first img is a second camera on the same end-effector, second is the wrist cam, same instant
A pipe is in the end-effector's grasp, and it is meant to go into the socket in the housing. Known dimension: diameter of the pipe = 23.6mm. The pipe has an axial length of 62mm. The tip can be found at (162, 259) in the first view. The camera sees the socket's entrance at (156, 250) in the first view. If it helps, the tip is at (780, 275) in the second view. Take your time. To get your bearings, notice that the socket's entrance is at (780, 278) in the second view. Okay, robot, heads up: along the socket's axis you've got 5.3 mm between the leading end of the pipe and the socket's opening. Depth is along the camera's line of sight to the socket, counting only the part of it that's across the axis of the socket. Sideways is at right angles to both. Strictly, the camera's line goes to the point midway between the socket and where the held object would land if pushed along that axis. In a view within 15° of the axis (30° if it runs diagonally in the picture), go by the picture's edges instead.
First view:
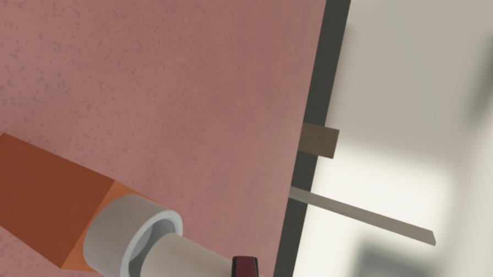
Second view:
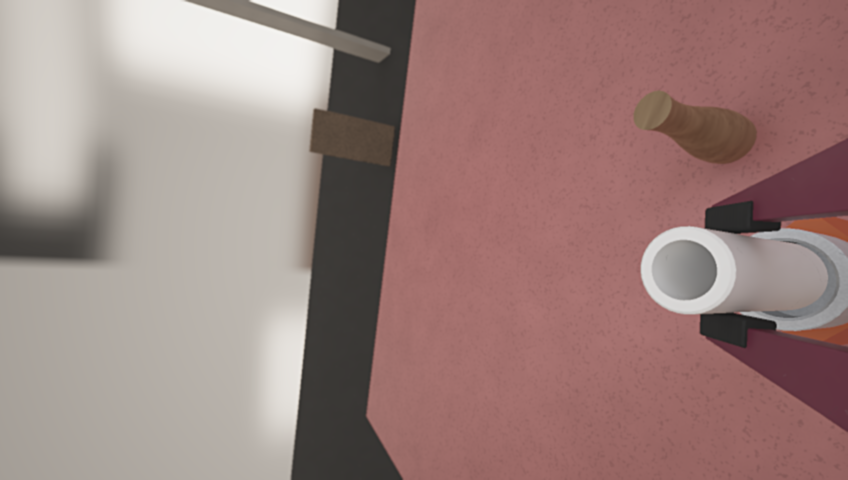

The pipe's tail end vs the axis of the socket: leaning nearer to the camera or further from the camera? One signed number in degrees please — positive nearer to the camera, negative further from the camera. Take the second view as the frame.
0.3
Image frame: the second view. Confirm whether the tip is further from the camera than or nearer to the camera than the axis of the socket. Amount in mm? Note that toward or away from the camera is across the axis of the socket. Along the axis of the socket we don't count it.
Nearer, 1.7 mm
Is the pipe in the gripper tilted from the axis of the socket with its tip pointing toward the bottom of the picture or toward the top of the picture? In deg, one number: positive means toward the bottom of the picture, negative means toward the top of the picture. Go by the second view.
0.0
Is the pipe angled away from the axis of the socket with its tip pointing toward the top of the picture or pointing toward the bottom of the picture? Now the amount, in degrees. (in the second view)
0.0°
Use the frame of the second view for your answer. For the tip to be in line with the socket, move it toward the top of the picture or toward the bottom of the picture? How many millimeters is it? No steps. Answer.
Down, 1.0 mm
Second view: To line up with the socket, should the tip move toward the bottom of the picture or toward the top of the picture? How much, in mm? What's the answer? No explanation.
Down, 1.0 mm
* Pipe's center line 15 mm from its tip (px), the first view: (189, 274)
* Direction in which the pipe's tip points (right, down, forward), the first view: [-0.87, -0.23, 0.43]
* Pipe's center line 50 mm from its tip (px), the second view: (705, 271)
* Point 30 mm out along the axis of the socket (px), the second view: (739, 276)
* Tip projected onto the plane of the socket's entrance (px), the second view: (786, 276)
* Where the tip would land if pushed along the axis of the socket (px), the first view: (153, 254)
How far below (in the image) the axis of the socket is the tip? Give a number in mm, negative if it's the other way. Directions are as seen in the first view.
2.0
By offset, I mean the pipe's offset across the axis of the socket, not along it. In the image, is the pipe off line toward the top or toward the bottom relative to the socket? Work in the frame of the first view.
Toward the bottom
